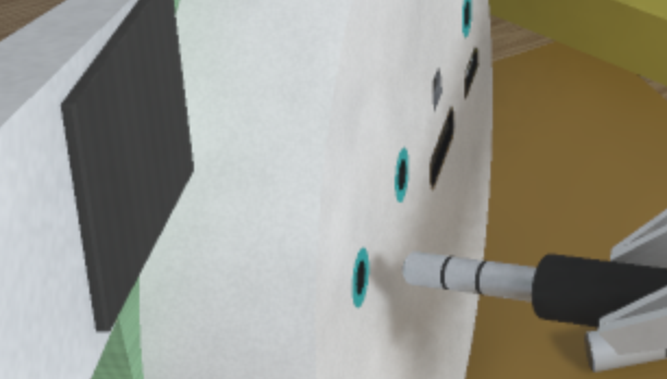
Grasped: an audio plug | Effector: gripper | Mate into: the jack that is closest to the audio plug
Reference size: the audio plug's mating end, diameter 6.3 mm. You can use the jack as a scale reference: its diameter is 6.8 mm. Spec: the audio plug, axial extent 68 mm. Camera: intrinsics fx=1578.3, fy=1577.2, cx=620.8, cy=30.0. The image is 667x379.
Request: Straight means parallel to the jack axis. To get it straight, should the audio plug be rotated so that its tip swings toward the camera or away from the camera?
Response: Toward the camera

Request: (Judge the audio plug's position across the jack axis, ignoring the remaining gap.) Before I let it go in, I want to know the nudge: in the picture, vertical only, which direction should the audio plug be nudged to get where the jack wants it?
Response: Down

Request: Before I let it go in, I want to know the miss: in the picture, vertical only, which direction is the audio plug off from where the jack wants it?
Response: Up

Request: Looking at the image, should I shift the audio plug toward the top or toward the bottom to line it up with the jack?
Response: Shift it toward the bottom of the image.

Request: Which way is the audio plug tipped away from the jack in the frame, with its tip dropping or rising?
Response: rising

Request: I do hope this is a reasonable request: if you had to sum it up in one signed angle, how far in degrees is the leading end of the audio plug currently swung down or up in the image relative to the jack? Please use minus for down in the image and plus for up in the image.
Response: +3°
